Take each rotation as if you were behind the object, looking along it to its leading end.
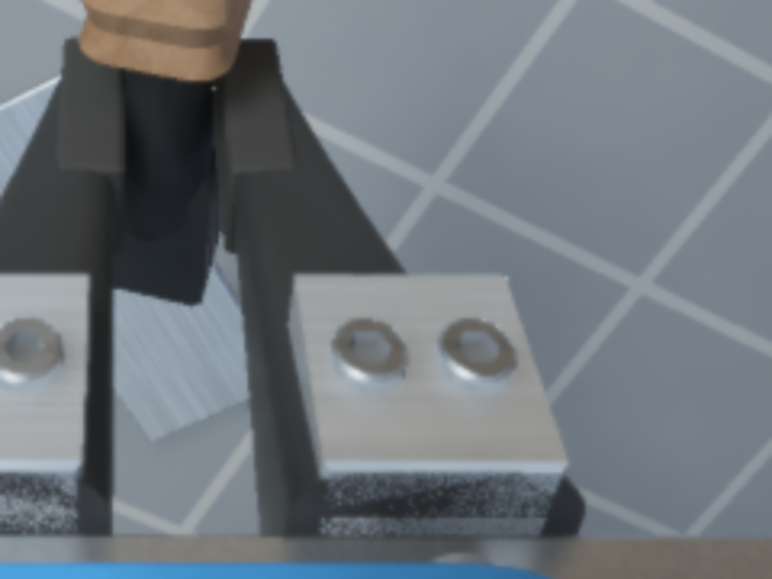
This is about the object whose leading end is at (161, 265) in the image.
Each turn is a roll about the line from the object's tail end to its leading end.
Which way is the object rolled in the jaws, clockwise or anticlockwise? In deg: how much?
Clockwise, 15 degrees
